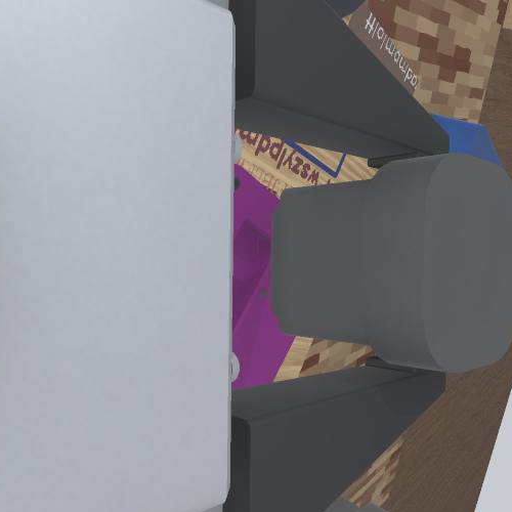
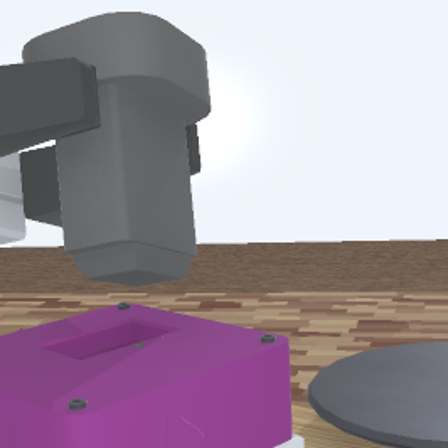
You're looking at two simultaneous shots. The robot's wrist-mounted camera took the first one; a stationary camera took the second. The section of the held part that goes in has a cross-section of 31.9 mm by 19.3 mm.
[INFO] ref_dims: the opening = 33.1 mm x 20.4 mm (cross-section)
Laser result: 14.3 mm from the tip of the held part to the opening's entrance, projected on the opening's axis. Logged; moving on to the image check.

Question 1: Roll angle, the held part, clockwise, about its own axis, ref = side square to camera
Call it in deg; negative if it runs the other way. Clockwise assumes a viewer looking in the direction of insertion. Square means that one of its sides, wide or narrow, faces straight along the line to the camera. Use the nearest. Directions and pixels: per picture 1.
0
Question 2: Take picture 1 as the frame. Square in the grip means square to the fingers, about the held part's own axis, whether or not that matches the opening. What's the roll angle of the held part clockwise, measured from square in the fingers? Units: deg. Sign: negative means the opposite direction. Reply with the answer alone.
0
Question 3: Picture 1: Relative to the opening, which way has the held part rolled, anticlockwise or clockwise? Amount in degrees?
22° anticlockwise
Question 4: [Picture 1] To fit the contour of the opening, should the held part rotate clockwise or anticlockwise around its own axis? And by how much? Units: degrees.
22° clockwise
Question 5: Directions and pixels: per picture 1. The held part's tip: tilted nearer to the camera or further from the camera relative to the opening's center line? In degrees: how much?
16° further
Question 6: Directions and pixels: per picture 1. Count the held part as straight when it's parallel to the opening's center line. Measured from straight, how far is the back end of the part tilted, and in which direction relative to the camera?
16°, toward the camera
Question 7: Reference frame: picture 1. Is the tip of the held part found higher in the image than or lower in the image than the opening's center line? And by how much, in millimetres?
11.9 mm higher
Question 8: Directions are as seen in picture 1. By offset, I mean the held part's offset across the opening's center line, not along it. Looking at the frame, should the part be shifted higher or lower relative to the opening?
Lower
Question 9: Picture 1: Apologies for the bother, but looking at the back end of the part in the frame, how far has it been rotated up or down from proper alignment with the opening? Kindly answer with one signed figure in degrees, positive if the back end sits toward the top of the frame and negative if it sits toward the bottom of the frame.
+14°
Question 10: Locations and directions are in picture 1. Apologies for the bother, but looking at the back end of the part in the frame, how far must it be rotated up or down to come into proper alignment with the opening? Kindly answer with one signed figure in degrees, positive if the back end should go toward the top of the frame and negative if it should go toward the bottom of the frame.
-14°
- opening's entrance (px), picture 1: (239, 281)
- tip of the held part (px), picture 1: (291, 261)
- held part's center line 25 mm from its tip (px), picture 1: (351, 262)
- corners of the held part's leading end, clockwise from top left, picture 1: (271, 216), (311, 220), (310, 303), (270, 306)
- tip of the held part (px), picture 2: (136, 278)
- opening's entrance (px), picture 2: (108, 337)
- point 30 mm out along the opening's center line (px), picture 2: (97, 230)
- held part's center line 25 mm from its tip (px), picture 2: (128, 191)
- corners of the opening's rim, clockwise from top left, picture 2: (38, 345), (131, 318), (176, 329), (81, 358)
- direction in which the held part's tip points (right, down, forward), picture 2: [0.09, 0.99, -0.06]
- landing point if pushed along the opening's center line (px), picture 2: (140, 327)
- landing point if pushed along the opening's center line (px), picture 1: (257, 247)
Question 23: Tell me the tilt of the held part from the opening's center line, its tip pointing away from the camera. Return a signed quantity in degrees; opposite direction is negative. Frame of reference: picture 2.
-21
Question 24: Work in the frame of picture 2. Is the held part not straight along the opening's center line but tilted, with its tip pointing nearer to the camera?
yes
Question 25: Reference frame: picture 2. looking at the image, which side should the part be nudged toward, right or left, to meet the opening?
left
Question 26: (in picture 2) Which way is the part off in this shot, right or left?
It's off to the right.
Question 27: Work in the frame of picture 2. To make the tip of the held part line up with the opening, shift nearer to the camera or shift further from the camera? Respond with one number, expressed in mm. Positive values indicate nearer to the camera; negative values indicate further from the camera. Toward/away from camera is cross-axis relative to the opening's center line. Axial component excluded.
+7.2
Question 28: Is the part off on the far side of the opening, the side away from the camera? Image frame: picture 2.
Yes
